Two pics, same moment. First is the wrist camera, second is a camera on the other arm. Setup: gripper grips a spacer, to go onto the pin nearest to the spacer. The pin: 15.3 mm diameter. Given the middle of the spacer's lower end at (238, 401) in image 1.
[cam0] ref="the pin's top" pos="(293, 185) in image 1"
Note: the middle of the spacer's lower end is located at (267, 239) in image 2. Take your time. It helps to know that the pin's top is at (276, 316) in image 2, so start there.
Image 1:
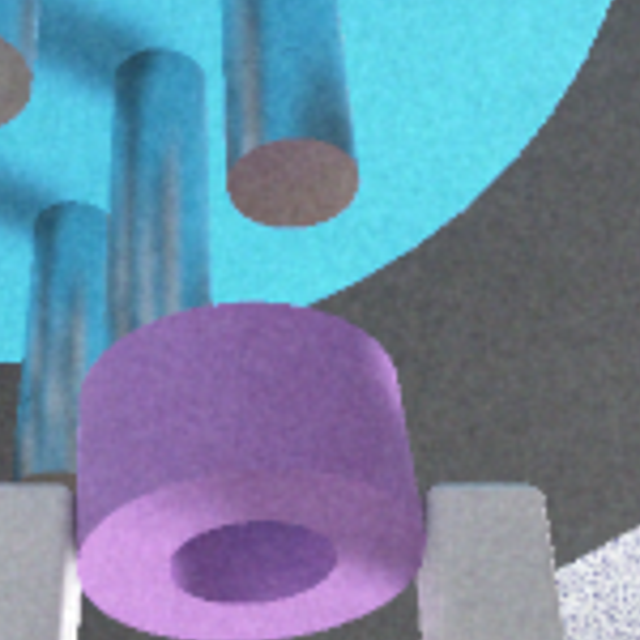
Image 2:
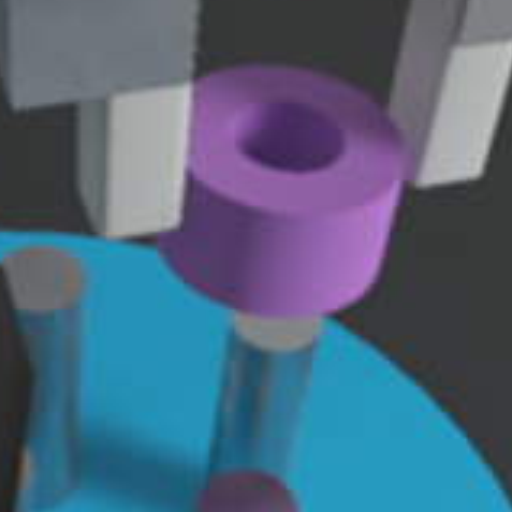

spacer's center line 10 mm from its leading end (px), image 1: (245, 482)
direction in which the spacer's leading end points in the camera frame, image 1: [-0.07, -0.76, 0.64]
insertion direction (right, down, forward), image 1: [-0.02, -0.79, 0.61]
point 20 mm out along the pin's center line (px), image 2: (292, 229)
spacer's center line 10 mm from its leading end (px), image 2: (277, 187)
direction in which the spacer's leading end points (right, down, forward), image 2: [-0.16, 0.73, 0.67]
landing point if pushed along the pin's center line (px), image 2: (248, 352)
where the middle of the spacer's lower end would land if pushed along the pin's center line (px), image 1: (231, 222)

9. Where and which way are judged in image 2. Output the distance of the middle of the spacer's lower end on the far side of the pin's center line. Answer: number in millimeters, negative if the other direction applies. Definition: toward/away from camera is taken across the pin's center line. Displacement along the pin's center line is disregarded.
-9

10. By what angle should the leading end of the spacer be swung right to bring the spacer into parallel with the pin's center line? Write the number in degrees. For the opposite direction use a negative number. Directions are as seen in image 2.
1

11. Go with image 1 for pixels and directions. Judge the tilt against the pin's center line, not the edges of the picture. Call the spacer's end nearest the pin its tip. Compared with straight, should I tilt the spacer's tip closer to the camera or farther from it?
Closer to the camera.

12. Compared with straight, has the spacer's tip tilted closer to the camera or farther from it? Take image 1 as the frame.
Farther from the camera.
